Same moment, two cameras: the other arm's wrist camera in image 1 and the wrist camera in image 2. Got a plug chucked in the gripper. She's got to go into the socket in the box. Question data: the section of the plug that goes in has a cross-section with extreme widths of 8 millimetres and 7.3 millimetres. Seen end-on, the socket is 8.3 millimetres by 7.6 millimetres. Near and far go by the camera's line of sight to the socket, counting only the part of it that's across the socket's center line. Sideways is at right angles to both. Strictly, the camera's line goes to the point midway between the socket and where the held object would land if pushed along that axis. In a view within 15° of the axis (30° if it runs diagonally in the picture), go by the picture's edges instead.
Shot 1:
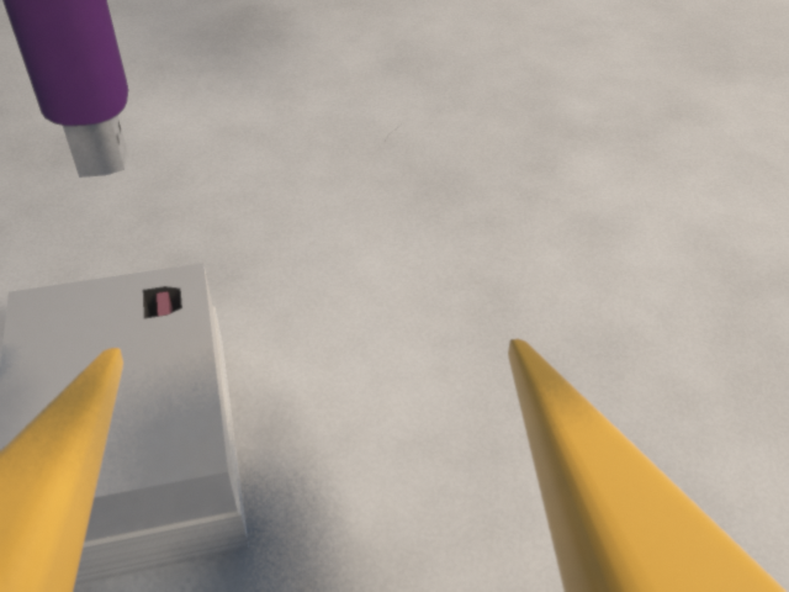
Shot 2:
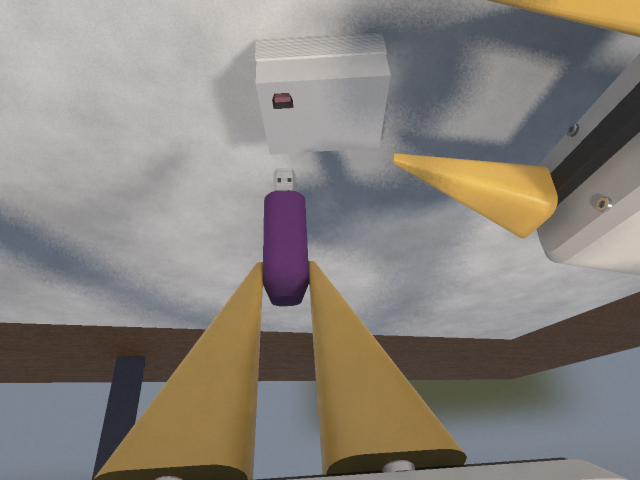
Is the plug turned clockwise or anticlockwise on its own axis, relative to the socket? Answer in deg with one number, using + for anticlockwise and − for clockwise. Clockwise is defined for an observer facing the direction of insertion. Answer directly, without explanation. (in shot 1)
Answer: -5
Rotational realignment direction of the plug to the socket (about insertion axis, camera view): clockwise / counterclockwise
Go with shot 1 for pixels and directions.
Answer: counterclockwise
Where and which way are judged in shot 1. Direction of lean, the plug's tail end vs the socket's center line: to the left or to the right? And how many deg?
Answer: 0 degrees
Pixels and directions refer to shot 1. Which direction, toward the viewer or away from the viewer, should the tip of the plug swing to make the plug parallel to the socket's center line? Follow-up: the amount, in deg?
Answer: 0 degrees
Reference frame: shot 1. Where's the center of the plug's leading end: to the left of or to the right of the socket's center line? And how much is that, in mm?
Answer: 3.3 mm left
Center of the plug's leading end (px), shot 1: [104, 162]
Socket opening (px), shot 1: [162, 301]
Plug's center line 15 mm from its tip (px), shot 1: [81, 85]
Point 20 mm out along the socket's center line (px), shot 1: [142, 226]
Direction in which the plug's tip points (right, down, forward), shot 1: [-0.02, 0.69, 0.72]
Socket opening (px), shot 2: [282, 101]
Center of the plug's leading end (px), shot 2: [284, 174]
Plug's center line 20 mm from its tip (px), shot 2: [285, 220]
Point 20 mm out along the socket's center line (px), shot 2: [283, 137]
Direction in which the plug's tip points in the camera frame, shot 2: [-0.06, -0.87, 0.50]
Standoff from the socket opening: 35.3 mm
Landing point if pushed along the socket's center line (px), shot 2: [283, 107]
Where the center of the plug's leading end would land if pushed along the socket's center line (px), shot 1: [145, 303]
